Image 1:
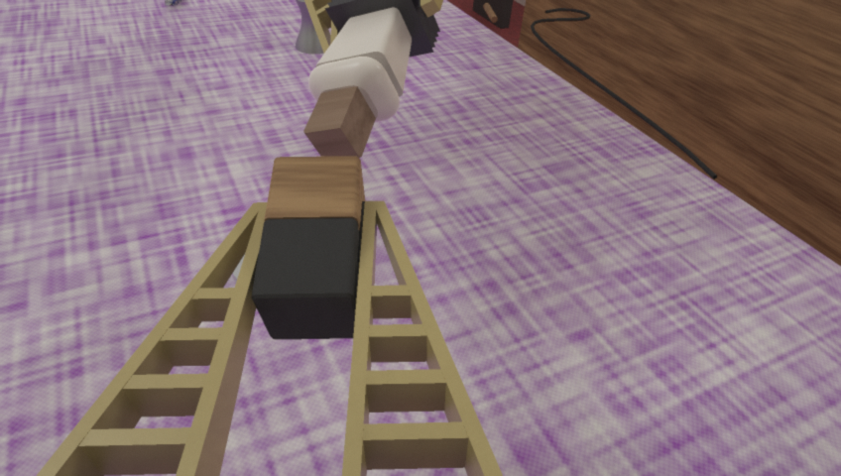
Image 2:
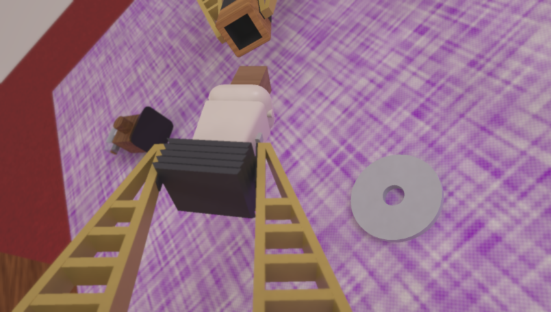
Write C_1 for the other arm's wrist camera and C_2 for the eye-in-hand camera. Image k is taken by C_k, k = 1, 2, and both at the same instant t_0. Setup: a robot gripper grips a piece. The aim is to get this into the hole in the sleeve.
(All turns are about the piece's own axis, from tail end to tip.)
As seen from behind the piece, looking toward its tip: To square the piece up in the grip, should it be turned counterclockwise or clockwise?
clockwise
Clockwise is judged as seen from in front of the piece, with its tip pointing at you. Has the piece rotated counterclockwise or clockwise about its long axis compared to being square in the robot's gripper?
clockwise
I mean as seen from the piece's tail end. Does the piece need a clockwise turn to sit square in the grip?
yes
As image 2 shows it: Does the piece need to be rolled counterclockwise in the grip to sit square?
no
